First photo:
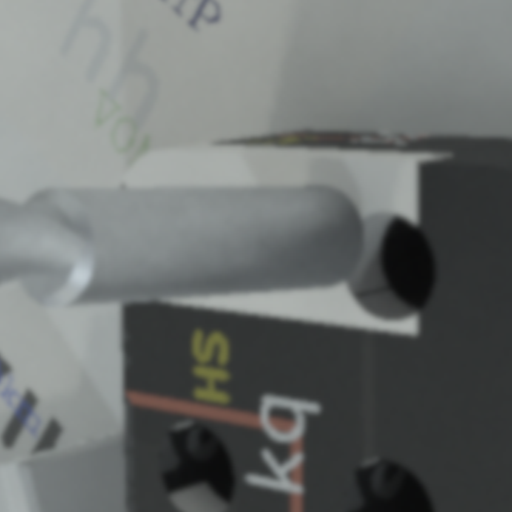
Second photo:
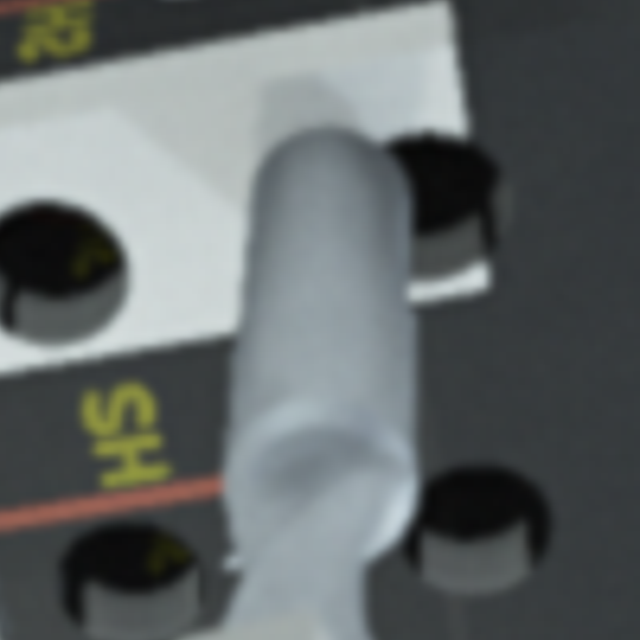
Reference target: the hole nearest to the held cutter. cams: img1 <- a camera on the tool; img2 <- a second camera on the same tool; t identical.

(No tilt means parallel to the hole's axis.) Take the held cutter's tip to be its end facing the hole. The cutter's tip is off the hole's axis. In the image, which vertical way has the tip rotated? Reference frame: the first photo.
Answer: Down
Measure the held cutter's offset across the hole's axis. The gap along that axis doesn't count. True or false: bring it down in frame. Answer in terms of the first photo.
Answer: True
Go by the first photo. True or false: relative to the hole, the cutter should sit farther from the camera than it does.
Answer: False
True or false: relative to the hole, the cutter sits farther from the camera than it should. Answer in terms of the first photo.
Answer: True
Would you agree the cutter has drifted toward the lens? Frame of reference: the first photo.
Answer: No
